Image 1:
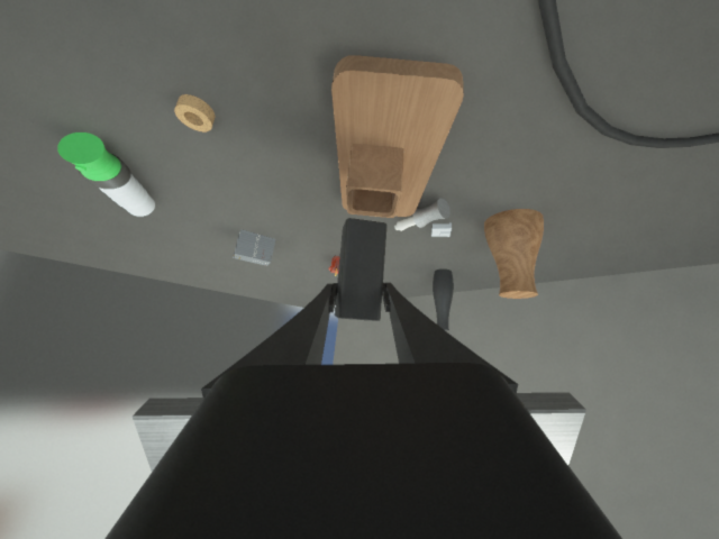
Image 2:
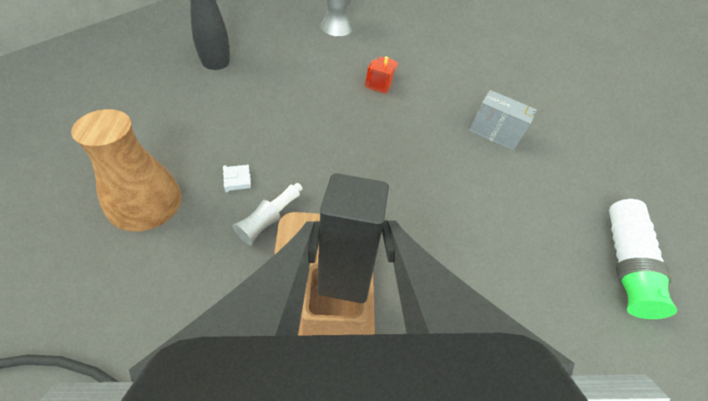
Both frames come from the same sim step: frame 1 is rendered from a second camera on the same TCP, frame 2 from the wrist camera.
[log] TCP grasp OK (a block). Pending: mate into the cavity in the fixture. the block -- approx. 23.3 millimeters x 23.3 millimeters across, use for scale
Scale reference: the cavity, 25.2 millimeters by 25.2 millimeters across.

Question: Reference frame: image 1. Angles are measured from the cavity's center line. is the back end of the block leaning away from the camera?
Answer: yes
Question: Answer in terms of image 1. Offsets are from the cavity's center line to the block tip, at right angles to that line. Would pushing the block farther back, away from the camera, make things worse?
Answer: No
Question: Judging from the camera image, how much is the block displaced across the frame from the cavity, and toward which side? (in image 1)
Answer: 3.7 mm toward the left
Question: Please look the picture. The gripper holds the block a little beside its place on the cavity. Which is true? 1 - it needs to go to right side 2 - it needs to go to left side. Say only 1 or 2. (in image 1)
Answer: 1
